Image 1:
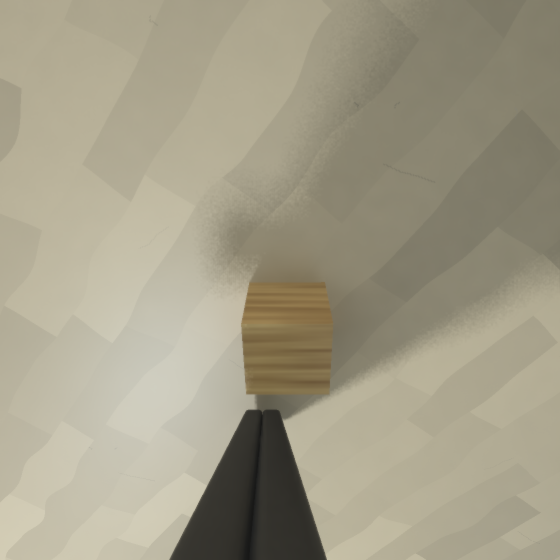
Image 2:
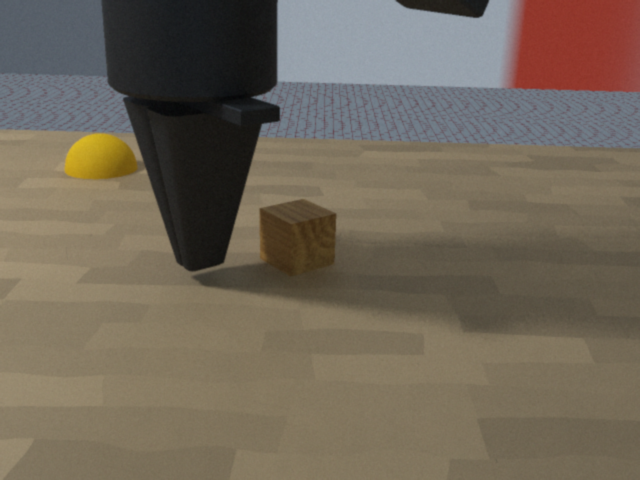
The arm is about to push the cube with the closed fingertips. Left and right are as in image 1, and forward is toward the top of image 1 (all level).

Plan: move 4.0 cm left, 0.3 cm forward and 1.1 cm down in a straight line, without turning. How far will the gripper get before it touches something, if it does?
About 2.4 cm
